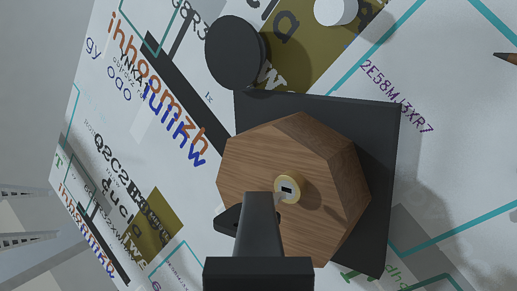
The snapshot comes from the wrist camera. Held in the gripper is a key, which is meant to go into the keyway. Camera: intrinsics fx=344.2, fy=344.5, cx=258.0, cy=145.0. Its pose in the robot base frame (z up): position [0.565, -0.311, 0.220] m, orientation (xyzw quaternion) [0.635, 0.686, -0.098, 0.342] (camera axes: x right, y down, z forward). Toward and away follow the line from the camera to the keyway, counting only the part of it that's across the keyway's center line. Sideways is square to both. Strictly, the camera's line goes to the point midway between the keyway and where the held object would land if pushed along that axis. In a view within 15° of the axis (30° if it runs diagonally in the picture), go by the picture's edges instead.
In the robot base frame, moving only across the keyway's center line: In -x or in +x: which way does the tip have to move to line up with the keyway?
+x

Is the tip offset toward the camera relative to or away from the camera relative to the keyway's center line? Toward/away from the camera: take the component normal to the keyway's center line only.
toward

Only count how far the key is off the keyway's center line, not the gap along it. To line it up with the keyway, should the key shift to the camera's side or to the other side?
the other side

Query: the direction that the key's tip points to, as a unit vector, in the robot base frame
[0.07, -0.06, -1.00]

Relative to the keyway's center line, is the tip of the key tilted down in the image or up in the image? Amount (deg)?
0.1° down

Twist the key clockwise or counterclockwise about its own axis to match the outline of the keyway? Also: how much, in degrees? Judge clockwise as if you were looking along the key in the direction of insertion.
Can't tell exactly from this view: somewhere between 22.0° clockwise and 7.0° counterclockwise. A closer look or another angle would help.

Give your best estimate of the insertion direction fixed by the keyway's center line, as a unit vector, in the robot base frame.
[0.00, 0.00, -1.00]

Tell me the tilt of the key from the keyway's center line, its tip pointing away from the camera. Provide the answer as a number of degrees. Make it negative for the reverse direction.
5.3

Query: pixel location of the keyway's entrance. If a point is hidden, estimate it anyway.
(286, 189)

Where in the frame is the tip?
(283, 193)

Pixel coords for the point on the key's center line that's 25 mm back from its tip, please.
(260, 210)

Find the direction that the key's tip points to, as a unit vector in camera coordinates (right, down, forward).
[0.54, -0.25, 0.80]

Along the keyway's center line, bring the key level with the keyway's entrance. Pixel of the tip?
(290, 188)

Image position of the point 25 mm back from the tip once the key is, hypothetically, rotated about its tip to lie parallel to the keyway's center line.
(258, 212)
